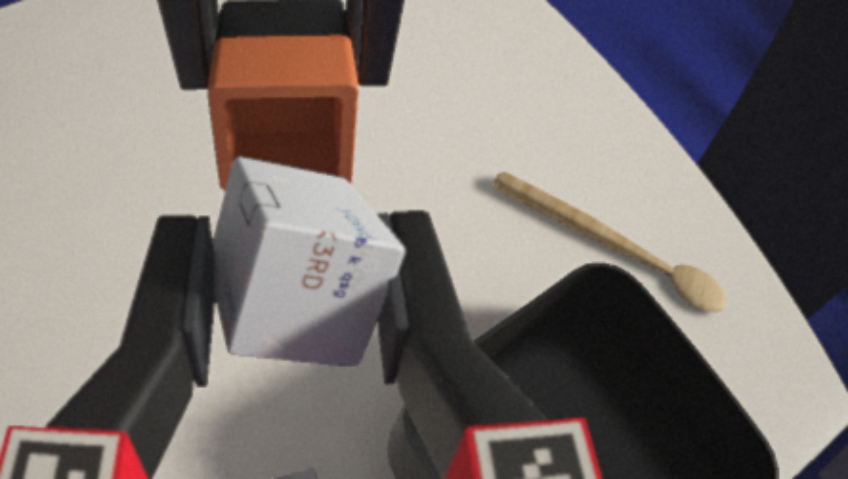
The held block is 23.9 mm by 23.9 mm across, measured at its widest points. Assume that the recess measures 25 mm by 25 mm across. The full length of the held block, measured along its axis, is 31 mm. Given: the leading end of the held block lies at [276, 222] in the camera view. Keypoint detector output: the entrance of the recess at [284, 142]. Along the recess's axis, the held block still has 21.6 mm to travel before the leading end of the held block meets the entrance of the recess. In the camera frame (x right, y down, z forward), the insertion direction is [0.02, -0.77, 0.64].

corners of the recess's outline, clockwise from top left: [223, 98], [343, 96], [338, 181], [232, 183]
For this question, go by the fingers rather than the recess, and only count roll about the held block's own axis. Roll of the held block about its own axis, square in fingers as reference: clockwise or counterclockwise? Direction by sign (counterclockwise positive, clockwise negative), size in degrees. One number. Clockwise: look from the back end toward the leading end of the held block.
-17
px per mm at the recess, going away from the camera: 3.4
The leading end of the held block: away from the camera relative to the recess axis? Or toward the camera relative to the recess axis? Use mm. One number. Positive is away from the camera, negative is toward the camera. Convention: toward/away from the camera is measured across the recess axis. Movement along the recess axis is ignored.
2.5
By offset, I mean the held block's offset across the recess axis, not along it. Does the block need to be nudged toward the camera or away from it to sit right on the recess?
Toward it
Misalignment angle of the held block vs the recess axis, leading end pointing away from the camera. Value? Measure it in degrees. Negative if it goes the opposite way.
24
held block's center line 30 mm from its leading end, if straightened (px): [275, 352]
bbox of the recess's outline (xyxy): [223, 96, 343, 183]
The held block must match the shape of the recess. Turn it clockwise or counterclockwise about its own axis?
counterclockwise
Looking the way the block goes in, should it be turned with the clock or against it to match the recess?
Against it
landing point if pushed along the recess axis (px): [277, 150]
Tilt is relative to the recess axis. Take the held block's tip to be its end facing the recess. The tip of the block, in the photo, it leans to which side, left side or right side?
left
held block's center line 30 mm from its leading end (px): [314, 299]
